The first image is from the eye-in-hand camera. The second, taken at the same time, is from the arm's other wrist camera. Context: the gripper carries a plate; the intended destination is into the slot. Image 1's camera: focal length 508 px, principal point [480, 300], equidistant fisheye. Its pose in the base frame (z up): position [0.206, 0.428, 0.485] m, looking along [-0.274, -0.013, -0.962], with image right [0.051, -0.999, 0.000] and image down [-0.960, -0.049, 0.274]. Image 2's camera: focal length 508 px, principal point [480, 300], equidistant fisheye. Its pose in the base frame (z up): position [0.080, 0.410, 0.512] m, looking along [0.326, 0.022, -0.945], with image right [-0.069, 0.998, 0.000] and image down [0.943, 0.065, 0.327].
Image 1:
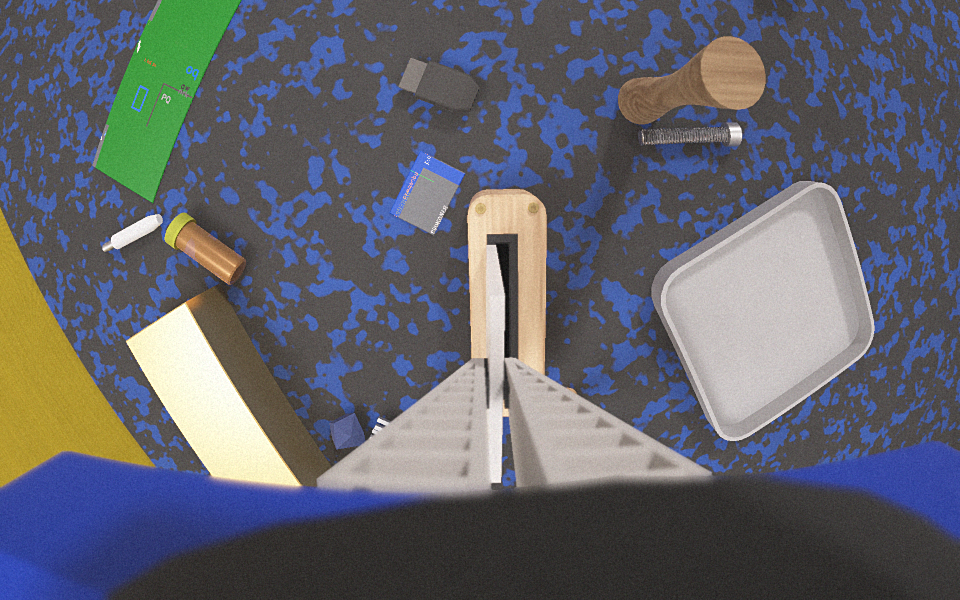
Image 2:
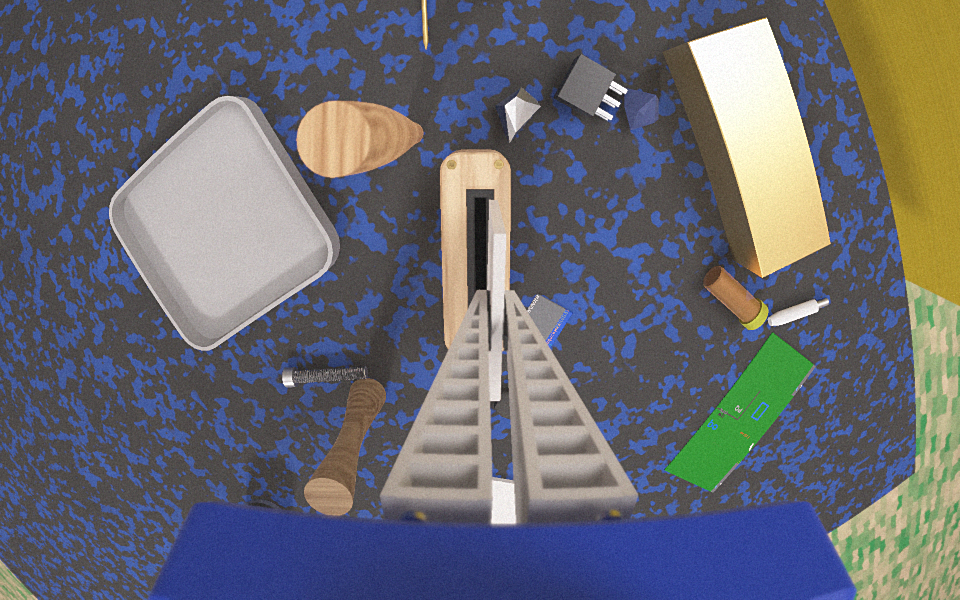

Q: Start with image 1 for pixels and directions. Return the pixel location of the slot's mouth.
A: [503, 314]
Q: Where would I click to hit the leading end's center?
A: [490, 313]
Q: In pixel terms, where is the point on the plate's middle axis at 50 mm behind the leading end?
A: [493, 358]
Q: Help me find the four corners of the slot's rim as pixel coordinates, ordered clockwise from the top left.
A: [495, 243], [508, 243], [509, 378], [497, 378]
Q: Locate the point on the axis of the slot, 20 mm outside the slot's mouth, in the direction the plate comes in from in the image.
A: [505, 329]
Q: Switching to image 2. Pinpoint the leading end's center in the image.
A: [491, 261]
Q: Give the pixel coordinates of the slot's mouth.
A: [480, 261]
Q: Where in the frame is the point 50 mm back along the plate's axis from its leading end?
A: [494, 295]
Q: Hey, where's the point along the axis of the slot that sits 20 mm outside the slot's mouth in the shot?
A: [480, 272]
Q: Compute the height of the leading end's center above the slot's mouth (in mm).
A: 0.1 mm
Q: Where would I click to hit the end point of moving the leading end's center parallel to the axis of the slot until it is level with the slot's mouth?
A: [491, 261]
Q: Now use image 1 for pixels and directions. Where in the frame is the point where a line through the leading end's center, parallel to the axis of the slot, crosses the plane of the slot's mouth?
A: [490, 313]
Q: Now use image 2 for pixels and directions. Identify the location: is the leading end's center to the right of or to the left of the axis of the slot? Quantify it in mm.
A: Right, 5.4 mm
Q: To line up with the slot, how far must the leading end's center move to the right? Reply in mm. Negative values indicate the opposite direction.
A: -5.4
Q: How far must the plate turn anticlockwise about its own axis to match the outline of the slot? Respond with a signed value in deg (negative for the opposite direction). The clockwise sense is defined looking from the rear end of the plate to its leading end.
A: +1.3
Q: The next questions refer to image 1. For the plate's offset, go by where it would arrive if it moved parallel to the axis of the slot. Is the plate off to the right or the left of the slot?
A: It's off to the left.
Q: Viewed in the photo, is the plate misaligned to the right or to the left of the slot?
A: Left
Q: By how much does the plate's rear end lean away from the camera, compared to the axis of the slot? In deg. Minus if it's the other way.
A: 0.0
